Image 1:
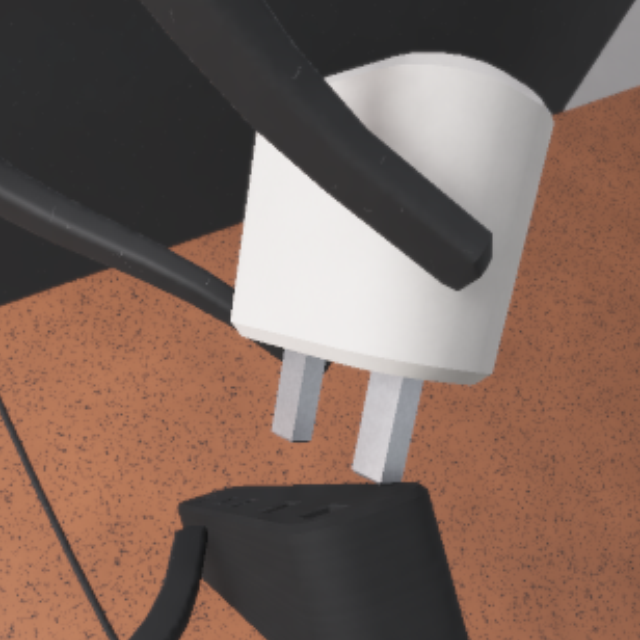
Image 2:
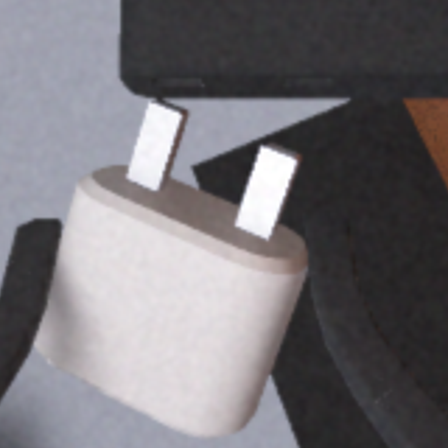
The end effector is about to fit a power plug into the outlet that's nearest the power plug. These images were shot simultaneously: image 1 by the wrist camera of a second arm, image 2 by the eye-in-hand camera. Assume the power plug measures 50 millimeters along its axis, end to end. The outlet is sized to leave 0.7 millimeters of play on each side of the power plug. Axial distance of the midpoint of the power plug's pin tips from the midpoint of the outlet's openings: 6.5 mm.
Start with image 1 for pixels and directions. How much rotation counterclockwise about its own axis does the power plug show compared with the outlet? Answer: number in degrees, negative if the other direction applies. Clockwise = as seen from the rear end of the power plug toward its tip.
16
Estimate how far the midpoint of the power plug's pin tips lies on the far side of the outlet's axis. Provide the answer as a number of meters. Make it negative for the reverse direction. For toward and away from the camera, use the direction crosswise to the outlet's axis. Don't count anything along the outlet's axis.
-0.001
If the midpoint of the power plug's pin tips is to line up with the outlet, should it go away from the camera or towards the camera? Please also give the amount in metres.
0.001 m away
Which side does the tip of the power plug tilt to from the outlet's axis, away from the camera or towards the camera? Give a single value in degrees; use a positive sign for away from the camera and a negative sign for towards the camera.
12
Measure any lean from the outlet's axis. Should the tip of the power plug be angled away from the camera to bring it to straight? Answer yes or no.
no
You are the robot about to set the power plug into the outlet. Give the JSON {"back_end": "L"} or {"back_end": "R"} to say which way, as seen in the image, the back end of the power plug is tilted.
{"back_end": "R"}
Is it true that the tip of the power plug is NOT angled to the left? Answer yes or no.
no
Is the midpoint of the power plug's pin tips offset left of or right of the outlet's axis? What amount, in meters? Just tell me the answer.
0.007 m right
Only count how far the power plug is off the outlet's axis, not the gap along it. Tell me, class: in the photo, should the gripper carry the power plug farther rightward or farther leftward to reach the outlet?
It should carry it farther leftward.
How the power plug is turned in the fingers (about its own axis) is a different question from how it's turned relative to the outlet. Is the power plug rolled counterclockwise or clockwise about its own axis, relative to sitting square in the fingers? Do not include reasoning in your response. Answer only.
Counterclockwise
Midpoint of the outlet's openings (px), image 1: (297, 508)
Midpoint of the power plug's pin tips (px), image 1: (329, 457)
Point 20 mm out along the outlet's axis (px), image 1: (262, 386)
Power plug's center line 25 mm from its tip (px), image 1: (360, 293)
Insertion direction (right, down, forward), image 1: [0.27, 0.96, 0.06]
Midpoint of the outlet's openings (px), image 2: (242, 82)
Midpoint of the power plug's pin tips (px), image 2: (225, 126)
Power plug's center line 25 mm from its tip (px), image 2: (183, 255)
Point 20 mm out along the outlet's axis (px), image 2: (242, 201)
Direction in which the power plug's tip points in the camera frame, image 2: [0.31, -0.93, -0.20]
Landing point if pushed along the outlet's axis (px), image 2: (225, 90)
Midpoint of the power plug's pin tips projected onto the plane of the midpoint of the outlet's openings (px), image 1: (340, 496)
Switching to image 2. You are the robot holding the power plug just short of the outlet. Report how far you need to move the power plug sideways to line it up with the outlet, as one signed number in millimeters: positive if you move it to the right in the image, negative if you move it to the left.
+3 mm
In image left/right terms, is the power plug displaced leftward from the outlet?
Yes
